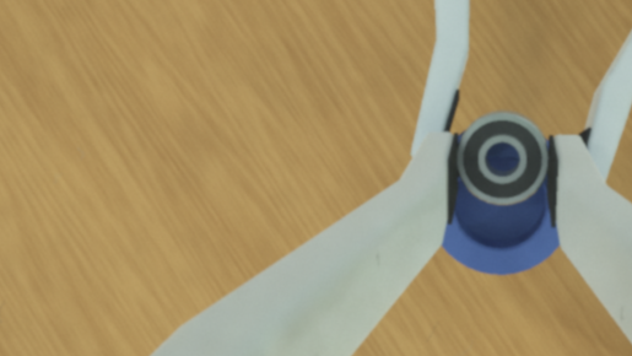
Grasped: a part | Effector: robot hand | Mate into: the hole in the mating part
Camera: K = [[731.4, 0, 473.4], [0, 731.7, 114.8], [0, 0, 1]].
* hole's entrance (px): [499, 203]
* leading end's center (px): [503, 154]
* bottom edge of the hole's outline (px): [499, 249]
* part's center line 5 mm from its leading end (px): [502, 158]
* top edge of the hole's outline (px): [499, 157]
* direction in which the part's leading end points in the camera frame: [0.08, -0.10, 0.99]
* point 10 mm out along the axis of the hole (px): [499, 214]
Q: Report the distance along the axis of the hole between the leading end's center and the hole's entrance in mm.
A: Hard to tell from nearly end-on: about 0 to 5 mm. A side view would settle it.
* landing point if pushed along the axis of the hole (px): [503, 154]
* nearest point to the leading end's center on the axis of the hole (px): [499, 204]
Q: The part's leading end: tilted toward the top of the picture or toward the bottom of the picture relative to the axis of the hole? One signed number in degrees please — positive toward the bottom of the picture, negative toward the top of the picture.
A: 0
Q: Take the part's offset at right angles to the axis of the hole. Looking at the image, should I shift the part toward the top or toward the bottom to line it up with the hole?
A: Shift it toward the bottom of the image.
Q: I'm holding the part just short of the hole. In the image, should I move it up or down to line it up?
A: down
